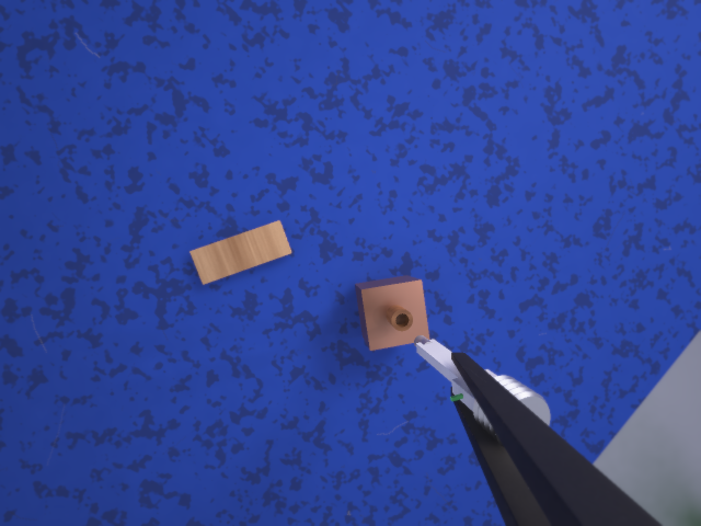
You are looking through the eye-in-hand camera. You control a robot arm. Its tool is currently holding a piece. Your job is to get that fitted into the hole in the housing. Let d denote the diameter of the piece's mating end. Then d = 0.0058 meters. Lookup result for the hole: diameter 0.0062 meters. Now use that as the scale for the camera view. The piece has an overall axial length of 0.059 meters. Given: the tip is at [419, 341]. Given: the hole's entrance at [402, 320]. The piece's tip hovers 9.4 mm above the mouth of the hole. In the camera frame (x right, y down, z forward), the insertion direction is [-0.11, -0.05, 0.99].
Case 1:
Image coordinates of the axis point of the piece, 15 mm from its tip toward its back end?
[437, 355]
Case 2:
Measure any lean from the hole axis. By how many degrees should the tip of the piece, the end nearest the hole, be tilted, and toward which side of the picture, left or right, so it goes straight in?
9° to the right
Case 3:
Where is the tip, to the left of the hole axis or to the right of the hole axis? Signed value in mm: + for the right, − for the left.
5
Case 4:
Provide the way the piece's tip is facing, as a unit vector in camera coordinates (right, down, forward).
[-0.27, -0.14, 0.95]
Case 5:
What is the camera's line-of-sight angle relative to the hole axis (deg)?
20
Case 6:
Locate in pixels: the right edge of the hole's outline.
[408, 320]
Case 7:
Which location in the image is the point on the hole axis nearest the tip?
[408, 325]
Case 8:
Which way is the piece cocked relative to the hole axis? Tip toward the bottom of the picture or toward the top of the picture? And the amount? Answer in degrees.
5 degrees up
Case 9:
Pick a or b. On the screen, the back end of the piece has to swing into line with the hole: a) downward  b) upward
b
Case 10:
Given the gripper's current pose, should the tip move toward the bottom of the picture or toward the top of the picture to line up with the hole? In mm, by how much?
7 mm up
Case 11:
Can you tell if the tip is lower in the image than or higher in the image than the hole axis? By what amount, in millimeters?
7 mm lower
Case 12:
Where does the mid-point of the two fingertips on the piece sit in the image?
[456, 372]
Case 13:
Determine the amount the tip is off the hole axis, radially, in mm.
9
